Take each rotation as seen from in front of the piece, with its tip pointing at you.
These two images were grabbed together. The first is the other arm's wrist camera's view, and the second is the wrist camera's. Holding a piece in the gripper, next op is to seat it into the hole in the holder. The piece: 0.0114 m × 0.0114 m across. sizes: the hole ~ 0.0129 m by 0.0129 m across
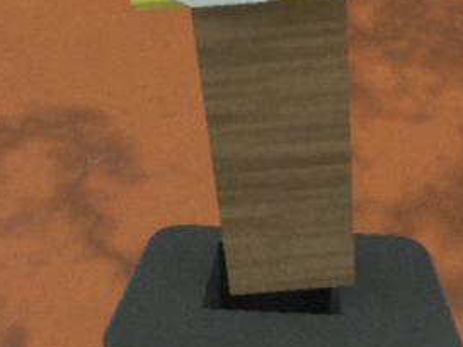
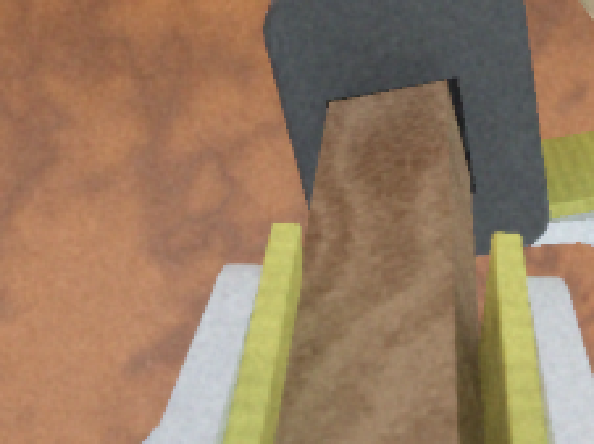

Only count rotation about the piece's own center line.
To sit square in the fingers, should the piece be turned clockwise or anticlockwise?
anticlockwise
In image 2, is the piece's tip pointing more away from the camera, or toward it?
away
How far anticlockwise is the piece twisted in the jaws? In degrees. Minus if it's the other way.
-16
